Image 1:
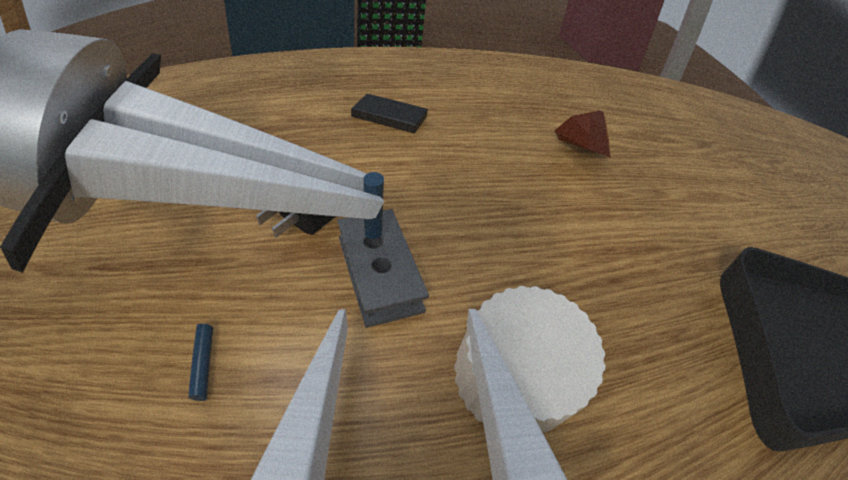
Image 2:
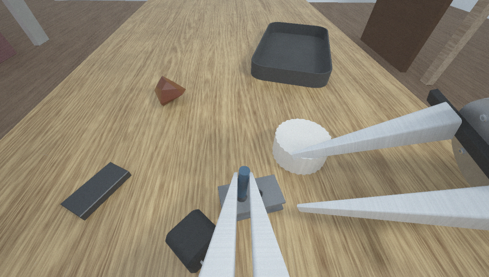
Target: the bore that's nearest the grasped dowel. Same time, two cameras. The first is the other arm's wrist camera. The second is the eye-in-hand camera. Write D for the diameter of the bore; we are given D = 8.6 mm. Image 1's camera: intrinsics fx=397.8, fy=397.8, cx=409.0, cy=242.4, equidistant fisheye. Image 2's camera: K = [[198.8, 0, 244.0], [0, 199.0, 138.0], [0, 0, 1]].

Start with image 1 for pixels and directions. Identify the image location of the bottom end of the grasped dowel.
(373, 232)

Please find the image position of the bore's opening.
(373, 240)

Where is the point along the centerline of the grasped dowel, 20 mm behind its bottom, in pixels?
(373, 201)

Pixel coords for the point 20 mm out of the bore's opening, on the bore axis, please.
(373, 209)

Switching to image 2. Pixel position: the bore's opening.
(241, 196)

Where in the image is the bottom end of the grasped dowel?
(241, 193)

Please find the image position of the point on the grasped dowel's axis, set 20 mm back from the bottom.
(243, 180)

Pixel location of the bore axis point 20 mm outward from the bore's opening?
(241, 184)

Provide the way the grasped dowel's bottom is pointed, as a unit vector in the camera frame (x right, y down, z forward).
[-0.08, 0.68, 0.73]

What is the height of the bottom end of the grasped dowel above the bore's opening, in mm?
6

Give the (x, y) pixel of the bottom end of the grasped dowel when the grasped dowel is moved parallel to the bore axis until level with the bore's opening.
(241, 196)

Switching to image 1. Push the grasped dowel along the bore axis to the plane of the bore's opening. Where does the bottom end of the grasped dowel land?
(373, 240)

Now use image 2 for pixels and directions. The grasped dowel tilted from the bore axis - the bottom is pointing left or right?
Left

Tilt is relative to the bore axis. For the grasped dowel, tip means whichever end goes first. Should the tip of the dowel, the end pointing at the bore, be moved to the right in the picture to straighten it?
Yes

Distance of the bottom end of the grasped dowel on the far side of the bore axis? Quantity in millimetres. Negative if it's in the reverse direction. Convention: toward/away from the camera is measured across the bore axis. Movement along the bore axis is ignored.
0

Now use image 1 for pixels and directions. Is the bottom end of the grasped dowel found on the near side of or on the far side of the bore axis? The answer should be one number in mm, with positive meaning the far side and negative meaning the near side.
0
